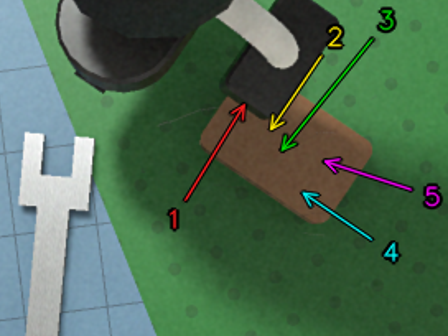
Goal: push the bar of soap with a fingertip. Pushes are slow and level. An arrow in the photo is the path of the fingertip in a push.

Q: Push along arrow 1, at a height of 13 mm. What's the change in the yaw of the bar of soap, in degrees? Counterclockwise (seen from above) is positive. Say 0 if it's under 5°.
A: -38

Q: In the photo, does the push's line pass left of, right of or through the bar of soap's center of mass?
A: Left of it

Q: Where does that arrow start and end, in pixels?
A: From (185, 200) to (243, 105)
